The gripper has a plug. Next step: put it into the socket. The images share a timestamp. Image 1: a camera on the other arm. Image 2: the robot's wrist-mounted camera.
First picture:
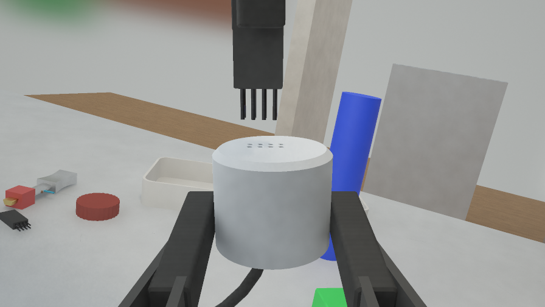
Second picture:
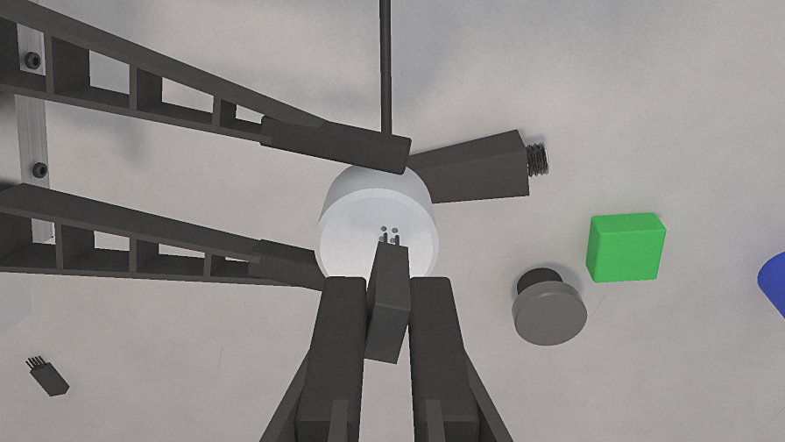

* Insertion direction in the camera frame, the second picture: [0.00, -0.39, 0.92]
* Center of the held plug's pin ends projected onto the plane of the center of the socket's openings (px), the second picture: (387, 238)
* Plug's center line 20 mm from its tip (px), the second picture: (386, 299)
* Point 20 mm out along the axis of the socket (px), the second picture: (385, 288)
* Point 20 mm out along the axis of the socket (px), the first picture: (265, 61)
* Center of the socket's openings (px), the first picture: (265, 145)
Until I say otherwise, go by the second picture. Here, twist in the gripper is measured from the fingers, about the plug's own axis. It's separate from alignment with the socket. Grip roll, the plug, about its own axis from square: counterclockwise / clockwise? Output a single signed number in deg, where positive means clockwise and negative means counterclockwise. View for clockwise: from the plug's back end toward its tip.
12
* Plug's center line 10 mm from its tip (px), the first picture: (258, 76)
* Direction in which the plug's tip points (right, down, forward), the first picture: [-0.01, 0.96, 0.26]
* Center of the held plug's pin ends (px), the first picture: (259, 118)
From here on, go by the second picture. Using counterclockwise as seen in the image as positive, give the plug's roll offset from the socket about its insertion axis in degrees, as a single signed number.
-3
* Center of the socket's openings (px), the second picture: (386, 245)
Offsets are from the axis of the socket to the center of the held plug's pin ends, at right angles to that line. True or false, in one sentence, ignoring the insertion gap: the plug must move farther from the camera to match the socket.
True, it must move farther from the camera.
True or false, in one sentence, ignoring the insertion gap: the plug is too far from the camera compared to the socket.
False, it is not too far from the camera.
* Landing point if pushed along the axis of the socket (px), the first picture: (259, 145)
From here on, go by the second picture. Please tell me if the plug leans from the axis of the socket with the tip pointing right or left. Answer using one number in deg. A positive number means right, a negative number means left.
0
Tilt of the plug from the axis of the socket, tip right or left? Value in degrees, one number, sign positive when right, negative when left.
0
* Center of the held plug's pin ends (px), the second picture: (387, 251)
